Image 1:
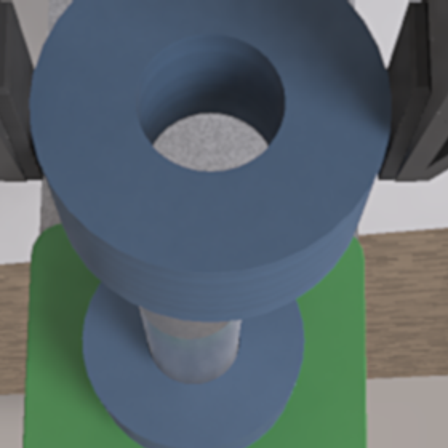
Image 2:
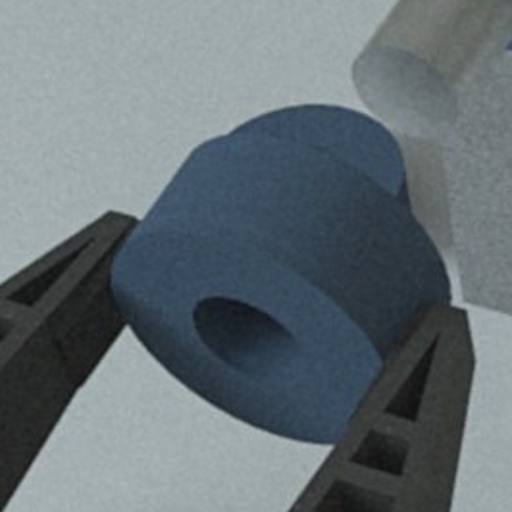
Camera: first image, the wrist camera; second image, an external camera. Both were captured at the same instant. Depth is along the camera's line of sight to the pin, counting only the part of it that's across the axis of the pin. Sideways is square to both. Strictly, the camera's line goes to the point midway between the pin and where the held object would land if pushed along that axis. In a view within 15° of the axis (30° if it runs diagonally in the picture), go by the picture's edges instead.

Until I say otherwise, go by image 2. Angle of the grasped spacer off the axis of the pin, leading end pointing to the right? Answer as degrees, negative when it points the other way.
-1

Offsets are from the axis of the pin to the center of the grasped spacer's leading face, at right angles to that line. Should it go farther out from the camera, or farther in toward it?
Farther in toward the camera, 9 mm.

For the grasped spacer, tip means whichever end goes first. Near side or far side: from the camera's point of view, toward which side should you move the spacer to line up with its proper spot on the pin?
Near side

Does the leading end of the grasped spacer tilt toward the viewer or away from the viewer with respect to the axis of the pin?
toward

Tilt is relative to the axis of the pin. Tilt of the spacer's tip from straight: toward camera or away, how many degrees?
Toward, 2°
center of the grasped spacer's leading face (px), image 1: (210, 173)
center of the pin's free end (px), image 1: (189, 286)
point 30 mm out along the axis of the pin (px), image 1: (185, 216)
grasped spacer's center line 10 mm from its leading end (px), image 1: (210, 137)
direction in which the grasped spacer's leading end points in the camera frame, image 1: [0.00, 0.20, 0.98]
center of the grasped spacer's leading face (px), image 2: (314, 242)
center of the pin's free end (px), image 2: (404, 92)
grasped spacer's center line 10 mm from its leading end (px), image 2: (280, 295)
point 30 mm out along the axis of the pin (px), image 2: (304, 236)
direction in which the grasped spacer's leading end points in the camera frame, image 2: [0.39, -0.69, 0.61]
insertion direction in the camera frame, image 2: [0.40, -0.66, 0.64]
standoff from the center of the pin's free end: 24 mm
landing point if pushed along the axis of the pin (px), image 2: (392, 130)
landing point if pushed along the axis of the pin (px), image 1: (210, 234)
